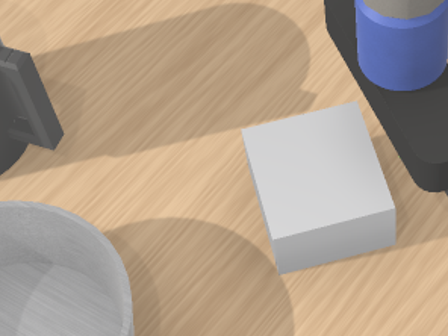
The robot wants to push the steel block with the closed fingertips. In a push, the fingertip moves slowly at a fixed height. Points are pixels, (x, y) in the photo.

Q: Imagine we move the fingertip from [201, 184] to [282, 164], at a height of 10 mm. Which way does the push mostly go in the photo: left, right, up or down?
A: right

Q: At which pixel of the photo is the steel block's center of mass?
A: [318, 187]

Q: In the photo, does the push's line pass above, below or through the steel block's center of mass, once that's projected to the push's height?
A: Above it

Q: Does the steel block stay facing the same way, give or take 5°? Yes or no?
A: No
